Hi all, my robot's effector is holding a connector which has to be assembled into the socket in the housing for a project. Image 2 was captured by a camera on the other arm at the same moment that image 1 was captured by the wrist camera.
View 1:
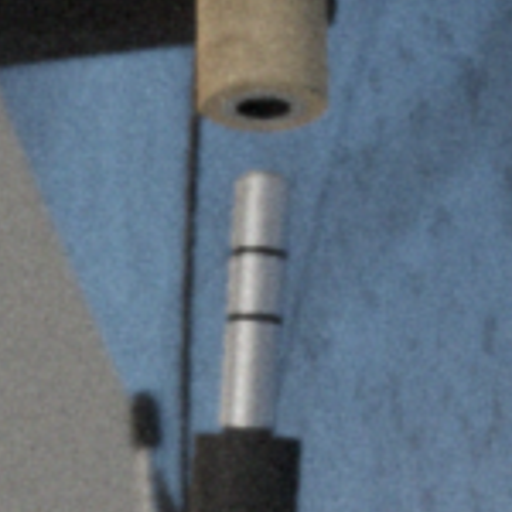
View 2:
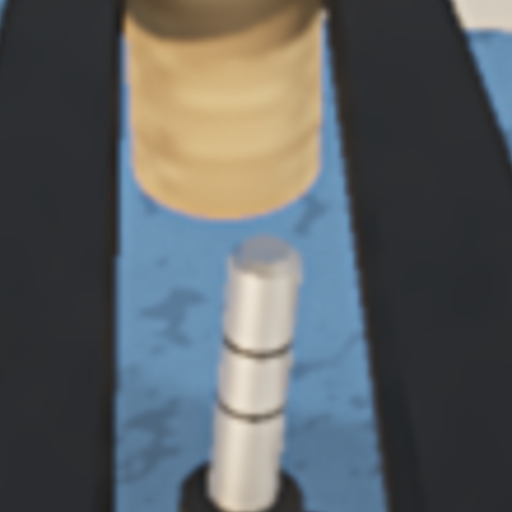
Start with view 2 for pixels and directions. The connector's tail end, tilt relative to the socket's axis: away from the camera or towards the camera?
Towards

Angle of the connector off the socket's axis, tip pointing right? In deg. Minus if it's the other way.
+4.9

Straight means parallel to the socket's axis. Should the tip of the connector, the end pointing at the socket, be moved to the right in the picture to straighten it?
No

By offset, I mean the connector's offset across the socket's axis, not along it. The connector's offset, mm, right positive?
3.3 mm

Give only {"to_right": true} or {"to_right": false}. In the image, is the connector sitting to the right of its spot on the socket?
{"to_right": true}

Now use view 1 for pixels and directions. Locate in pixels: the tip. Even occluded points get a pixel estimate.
(264, 175)

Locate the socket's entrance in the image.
(263, 108)

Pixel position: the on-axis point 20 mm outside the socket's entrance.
(266, 268)

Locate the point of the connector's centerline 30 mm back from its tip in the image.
(248, 437)

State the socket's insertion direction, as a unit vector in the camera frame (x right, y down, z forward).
[-0.02, -0.98, 0.18]

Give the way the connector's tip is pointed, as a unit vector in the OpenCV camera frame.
[0.06, -0.99, 0.10]

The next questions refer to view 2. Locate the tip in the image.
(266, 249)

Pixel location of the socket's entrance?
(226, 163)

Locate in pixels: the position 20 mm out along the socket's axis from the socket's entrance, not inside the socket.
(230, 335)

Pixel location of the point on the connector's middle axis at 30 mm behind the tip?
(241, 497)

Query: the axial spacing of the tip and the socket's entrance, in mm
9.8 mm

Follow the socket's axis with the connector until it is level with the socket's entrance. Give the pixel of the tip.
(265, 162)

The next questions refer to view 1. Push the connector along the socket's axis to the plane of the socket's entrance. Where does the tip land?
(263, 97)
